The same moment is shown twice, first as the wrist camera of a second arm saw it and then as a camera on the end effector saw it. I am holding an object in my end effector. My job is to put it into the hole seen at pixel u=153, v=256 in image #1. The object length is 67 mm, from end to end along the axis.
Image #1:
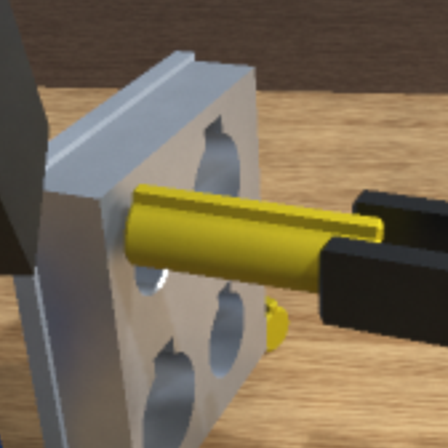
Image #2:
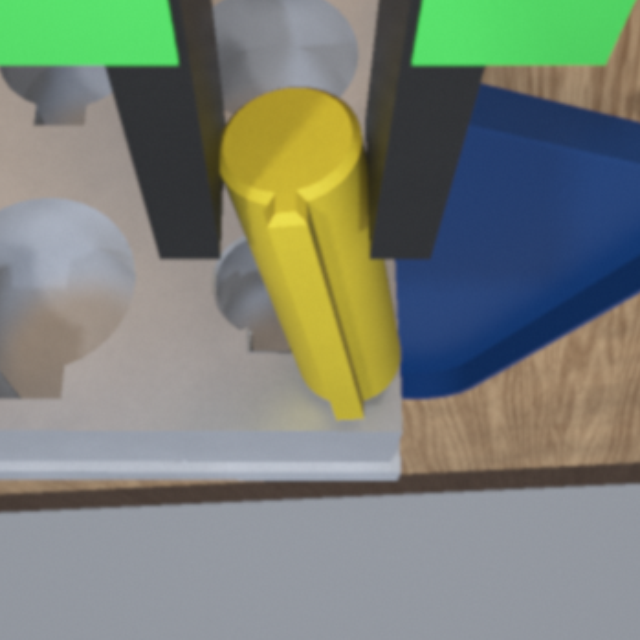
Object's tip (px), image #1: (133, 229)
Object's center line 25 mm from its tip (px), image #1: (222, 242)
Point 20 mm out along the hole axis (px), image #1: (215, 266)
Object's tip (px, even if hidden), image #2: (349, 358)
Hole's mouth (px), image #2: (271, 282)
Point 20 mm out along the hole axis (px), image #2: (270, 236)
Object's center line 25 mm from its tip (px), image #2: (331, 294)
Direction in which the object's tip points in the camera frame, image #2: [0.17, 0.50, 0.85]
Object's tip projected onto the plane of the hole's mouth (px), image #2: (348, 363)
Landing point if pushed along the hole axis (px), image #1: (122, 227)
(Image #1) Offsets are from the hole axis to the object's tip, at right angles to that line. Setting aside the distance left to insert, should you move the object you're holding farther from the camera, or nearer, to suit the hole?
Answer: Farther
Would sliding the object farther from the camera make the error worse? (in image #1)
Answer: No
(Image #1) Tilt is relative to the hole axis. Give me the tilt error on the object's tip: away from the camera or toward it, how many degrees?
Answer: Toward the camera, 12°
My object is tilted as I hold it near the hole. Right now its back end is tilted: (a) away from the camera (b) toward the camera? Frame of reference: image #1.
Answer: a
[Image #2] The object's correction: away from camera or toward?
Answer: Away from the camera.
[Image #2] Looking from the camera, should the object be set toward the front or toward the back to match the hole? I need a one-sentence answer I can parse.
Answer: It should be set toward the back.
